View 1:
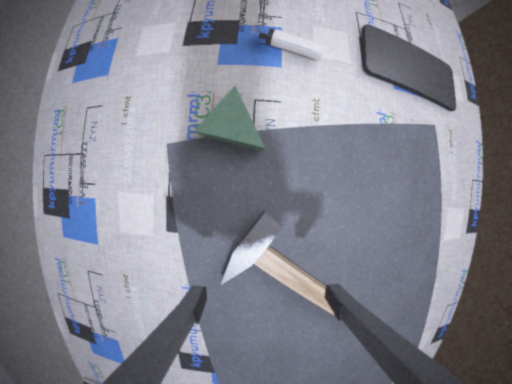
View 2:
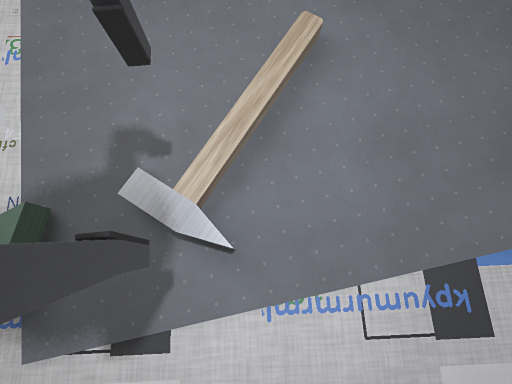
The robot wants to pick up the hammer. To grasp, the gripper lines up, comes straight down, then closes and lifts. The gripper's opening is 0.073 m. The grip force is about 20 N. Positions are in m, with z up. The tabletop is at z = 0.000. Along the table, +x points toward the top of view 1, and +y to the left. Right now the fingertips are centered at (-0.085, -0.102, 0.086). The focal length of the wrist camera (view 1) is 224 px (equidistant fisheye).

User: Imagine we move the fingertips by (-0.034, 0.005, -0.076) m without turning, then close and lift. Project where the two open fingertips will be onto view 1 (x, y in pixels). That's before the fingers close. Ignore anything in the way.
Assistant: (218, 284) and (293, 284)

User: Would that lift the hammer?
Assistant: No.

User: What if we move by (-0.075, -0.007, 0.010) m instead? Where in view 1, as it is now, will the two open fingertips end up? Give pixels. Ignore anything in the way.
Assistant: (225, 381) and (323, 376)

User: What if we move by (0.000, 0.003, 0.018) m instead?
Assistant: (195, 308) and (328, 306)

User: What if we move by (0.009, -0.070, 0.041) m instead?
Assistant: (347, 315) and (451, 288)

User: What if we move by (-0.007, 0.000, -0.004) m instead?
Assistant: (209, 299) and (321, 297)
